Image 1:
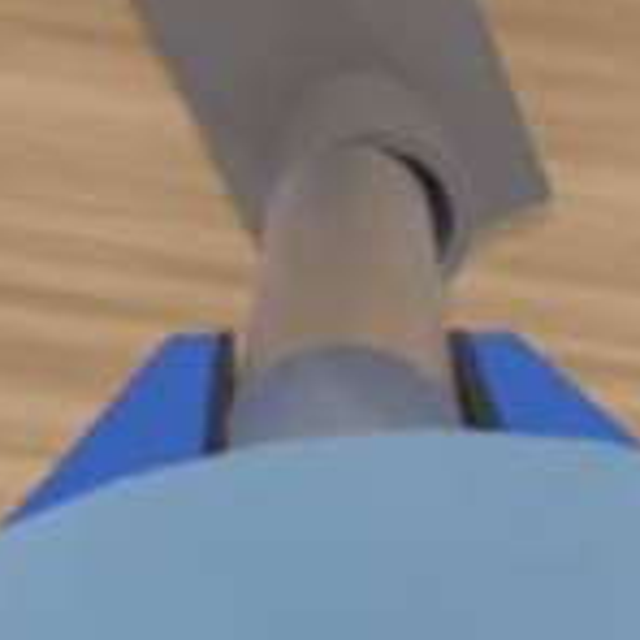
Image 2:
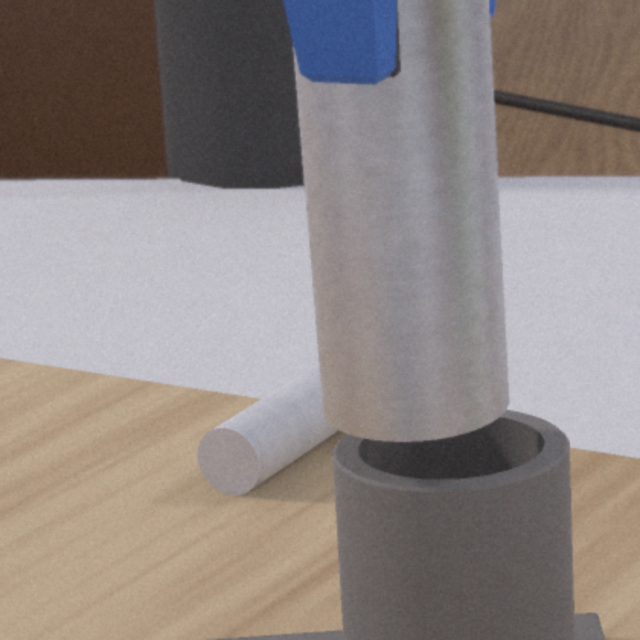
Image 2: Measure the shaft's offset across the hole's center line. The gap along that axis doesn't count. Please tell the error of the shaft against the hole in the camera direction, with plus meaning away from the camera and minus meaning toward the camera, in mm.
-3.0 mm

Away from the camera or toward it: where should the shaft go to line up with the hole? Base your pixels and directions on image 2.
Away from it

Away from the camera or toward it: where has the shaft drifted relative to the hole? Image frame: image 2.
Toward it

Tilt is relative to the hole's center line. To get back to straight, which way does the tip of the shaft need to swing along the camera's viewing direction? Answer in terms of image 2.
Toward the camera

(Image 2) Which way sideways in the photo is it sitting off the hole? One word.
left

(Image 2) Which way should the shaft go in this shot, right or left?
It should go right.

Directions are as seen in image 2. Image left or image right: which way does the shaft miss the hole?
Image left
